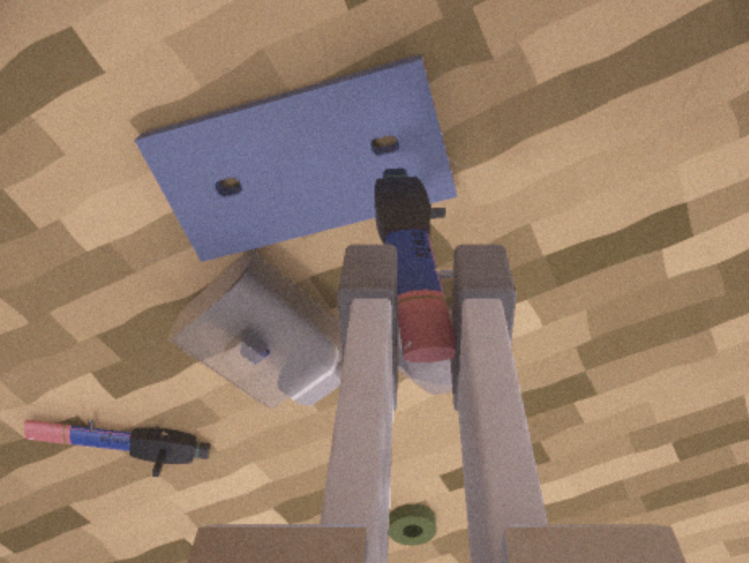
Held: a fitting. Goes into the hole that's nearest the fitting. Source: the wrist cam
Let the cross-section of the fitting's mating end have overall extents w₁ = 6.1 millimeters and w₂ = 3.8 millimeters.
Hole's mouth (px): (384, 145)
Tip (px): (394, 174)
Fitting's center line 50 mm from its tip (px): (421, 304)
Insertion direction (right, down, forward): [-0.03, -0.55, 0.84]
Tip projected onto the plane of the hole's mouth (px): (394, 154)
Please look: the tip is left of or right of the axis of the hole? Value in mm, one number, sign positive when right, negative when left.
+2.7
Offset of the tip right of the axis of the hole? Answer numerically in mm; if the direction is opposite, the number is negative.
+2.7
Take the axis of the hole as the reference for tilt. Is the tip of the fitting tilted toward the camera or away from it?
toward
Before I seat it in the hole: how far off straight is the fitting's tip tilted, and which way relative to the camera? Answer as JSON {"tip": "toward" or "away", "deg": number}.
{"tip": "toward", "deg": 3.4}
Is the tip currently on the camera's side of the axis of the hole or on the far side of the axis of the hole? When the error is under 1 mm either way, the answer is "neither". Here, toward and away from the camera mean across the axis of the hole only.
Far side
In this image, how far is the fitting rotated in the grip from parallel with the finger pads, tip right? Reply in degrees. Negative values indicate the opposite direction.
-6.9
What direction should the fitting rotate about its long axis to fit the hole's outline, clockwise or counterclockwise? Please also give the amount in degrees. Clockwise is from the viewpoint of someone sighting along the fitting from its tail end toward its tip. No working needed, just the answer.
Counterclockwise, 15.1°
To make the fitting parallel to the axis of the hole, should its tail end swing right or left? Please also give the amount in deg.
Left, 5.1°
